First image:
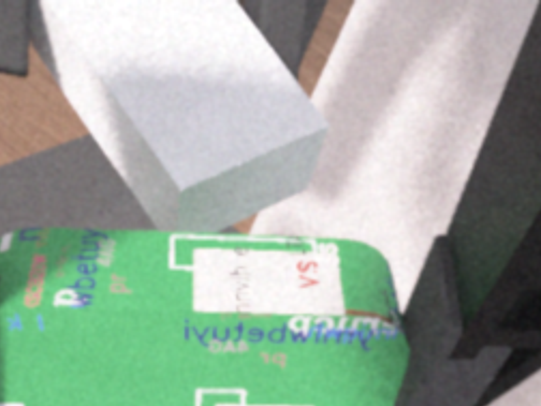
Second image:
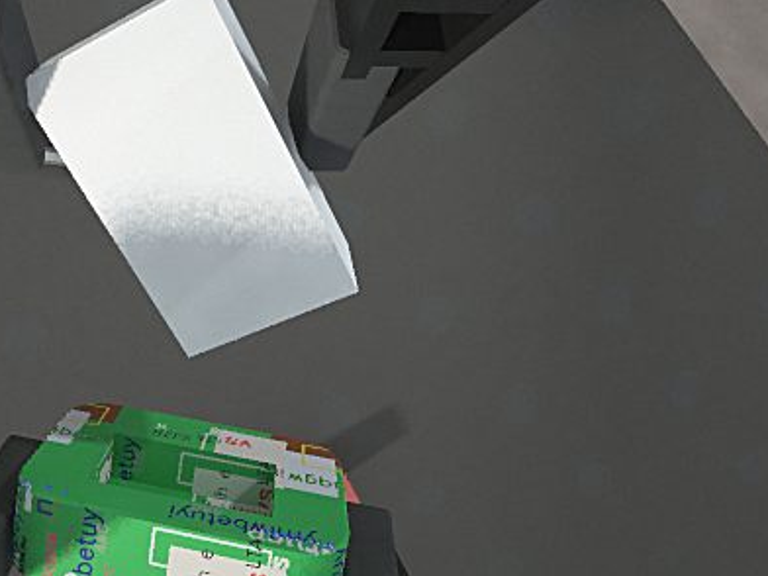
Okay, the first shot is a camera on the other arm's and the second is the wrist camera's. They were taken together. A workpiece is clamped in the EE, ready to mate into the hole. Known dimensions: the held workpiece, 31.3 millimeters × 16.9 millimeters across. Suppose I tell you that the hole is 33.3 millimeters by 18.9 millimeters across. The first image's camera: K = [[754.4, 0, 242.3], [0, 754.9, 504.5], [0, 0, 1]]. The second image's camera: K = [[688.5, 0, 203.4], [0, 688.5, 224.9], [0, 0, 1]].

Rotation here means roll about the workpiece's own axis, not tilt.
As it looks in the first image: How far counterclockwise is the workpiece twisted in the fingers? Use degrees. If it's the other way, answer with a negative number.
+9
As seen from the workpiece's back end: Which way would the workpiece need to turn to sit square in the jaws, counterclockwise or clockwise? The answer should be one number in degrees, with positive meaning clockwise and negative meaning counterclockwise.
-9
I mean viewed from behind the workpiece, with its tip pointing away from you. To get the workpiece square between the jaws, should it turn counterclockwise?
yes
